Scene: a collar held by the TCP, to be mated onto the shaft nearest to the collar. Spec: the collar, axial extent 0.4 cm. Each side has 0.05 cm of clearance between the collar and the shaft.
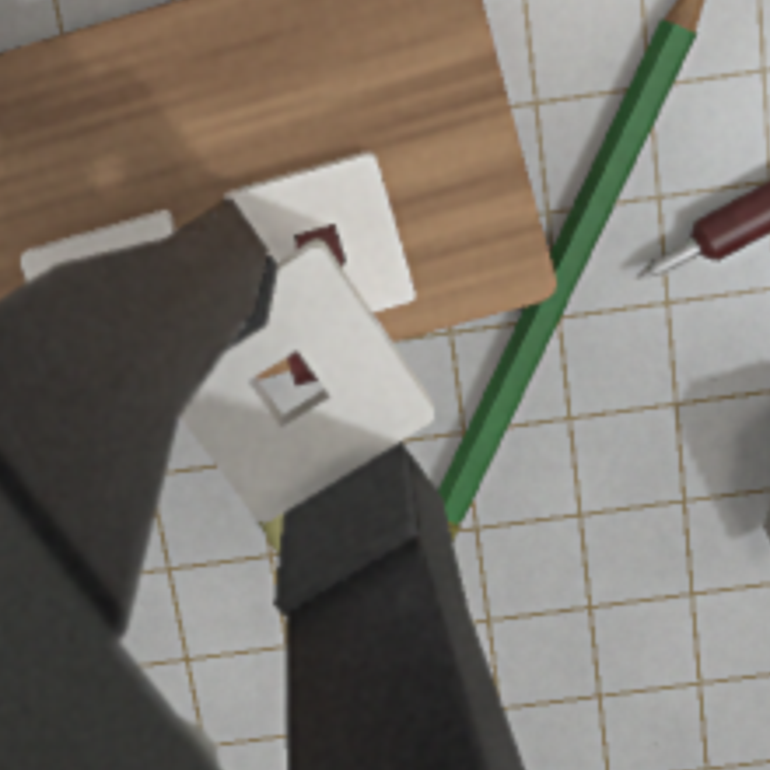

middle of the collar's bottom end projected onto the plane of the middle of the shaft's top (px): (291, 370)
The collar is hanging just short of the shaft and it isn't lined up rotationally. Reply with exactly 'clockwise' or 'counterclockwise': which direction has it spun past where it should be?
counterclockwise
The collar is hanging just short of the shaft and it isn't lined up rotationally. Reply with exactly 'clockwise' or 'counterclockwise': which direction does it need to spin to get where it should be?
clockwise
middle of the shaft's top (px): (312, 357)
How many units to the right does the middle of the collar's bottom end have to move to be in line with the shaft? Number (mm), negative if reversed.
2.4
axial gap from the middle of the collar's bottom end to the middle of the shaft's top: 2.3 mm
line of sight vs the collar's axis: 20.6 deg
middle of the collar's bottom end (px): (290, 377)
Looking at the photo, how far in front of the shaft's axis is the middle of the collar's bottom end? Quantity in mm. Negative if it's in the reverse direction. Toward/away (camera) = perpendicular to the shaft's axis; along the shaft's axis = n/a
-2.0
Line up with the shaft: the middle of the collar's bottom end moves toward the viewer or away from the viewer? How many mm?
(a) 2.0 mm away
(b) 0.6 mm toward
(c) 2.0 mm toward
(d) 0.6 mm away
c
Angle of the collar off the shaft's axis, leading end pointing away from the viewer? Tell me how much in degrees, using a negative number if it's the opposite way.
0.0
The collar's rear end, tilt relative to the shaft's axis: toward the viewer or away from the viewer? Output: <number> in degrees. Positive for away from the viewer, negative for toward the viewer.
0.0
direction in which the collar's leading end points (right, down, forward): [0.00, -0.25, 0.97]
